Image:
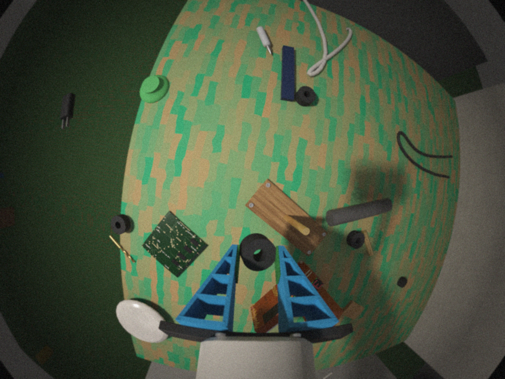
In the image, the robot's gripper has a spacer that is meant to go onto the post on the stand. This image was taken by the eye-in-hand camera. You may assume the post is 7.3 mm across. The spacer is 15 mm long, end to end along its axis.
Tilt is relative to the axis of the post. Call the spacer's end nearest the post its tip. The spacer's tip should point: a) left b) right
b
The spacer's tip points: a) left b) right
a
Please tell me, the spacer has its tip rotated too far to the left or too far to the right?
Too far to the left.
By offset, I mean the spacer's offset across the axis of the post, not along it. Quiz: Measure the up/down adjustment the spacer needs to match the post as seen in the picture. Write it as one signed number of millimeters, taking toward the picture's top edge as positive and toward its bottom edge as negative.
+4.9 mm
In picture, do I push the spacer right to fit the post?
Yes
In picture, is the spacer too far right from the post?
No
